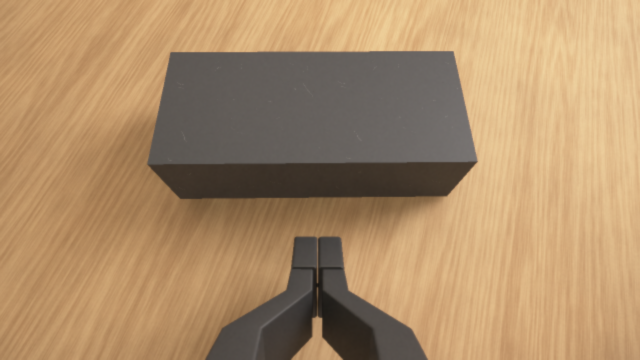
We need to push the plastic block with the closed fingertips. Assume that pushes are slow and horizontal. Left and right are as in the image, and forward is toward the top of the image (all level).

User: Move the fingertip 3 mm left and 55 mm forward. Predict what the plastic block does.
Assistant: It slides along with almost no turn.
